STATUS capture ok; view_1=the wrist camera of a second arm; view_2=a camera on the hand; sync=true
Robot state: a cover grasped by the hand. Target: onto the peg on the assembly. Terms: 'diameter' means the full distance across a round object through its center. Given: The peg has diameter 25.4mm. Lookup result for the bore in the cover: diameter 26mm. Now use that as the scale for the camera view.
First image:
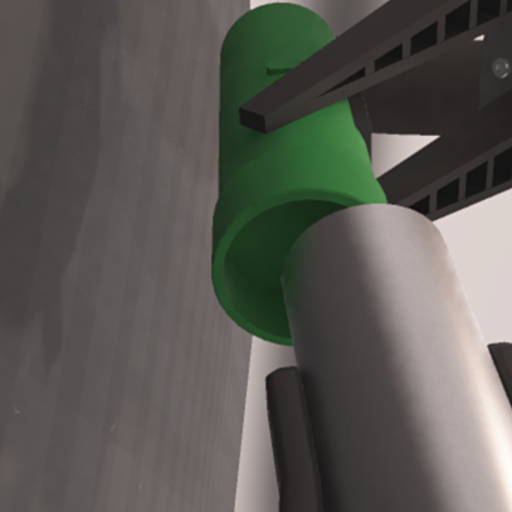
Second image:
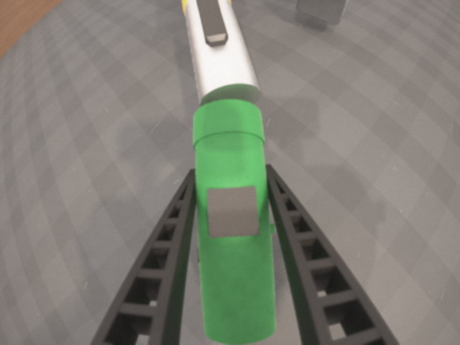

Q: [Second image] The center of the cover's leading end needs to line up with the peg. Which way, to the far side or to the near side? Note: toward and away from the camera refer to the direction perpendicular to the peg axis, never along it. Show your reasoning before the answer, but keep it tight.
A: The second image: leading end at (227, 117), peg at (230, 100)
The first image: leading end at (307, 272), peg at (364, 270)
Let g be the gap along the axis, d the offset away from the second image's camera, and s the offset to the right in the second image
s ≈ -3.0 mm
In the second image it looks 6.9 mm out along the axis: 0.88 g + 0.48 d + 0.01 s = 6.9
In the first image it looks -8.6 mm across the axis (right is positive): -0.95 d + 0.3 s = -8.6
Solving: g = 3.5 mm, d = 8.1 mm
Final answer: near side
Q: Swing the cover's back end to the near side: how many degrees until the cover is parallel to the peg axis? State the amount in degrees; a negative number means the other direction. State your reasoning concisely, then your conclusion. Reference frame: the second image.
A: If it were straight, the cover would be seen about 65° from end-on
It's seen about 61° from end-on
Its back end leans 65 - 61 = 4° to the near side, so its leading end points to the far side
Final answer: -4
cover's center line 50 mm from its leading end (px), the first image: (289, 132)
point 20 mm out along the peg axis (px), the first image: (342, 191)
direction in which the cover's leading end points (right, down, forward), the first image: [0.05, 0.53, -0.85]
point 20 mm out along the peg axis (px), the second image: (241, 145)
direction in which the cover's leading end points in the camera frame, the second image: [-0.06, -0.96, 0.26]
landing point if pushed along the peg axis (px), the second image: (225, 110)
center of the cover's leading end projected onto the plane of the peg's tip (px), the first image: (310, 288)
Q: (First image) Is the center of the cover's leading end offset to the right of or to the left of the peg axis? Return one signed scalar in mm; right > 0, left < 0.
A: -8.6
